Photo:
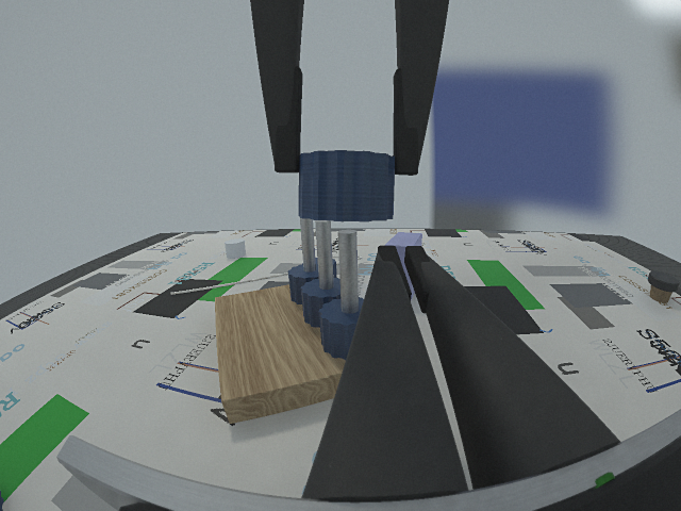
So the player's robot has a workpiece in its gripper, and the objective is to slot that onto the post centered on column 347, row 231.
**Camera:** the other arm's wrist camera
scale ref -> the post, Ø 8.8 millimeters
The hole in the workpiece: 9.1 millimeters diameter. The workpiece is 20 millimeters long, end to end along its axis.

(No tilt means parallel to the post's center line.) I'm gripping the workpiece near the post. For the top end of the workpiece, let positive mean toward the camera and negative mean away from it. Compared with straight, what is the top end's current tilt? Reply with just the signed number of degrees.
-4.1
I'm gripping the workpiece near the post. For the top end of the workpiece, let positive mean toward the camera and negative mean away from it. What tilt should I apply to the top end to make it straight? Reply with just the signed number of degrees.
4.1
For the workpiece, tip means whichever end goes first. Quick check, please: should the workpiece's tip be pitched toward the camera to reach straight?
No
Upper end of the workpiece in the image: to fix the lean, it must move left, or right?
left
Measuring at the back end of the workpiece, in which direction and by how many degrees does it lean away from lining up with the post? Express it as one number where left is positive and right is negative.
-3.2°
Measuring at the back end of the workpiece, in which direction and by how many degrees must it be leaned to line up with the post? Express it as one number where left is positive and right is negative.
+3.2°
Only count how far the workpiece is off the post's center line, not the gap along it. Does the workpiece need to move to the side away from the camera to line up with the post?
Yes
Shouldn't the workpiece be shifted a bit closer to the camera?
No
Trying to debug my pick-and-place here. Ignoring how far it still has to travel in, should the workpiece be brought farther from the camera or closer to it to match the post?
Farther
